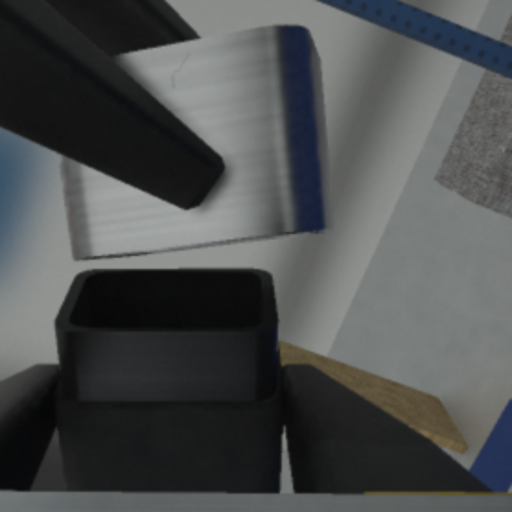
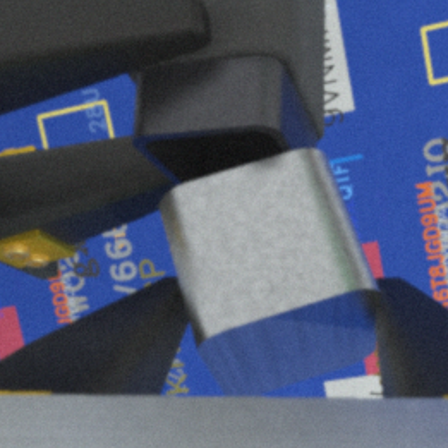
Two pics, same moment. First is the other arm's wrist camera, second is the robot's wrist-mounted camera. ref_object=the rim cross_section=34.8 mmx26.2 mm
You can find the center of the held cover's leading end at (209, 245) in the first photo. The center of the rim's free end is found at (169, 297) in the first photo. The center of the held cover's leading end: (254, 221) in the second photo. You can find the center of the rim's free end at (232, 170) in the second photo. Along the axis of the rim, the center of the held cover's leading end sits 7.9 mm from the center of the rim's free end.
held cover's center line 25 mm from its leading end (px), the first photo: (191, 84)
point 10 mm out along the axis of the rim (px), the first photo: (167, 238)
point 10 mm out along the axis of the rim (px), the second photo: (230, 222)
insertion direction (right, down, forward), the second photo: [0.01, -0.98, 0.20]
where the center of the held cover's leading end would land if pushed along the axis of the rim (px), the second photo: (255, 182)
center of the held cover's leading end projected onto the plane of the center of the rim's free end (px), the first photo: (209, 291)

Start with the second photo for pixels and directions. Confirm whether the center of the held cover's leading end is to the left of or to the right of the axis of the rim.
right

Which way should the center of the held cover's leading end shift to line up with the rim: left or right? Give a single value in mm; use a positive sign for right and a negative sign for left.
-4

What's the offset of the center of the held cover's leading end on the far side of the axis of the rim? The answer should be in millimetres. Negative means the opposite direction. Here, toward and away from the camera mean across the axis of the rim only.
5

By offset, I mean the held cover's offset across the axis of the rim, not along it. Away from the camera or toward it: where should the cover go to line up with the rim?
Toward it

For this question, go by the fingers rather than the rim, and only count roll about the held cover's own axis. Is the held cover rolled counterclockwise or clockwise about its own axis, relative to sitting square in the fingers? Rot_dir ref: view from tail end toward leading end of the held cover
counterclockwise

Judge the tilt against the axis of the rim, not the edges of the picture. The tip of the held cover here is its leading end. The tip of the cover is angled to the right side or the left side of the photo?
It is angled to the left side.

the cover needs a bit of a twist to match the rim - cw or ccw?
ccw

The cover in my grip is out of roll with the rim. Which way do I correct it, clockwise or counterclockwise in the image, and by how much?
Counterclockwise, by 11°.

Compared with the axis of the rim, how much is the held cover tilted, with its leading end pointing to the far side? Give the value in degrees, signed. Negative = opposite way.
13

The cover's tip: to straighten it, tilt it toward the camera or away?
Toward, by 13°.

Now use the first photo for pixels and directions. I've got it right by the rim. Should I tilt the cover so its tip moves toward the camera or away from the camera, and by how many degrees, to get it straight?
Tip away from the camera, 20°

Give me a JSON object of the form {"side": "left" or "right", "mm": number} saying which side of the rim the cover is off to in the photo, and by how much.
{"side": "right", "mm": 7}
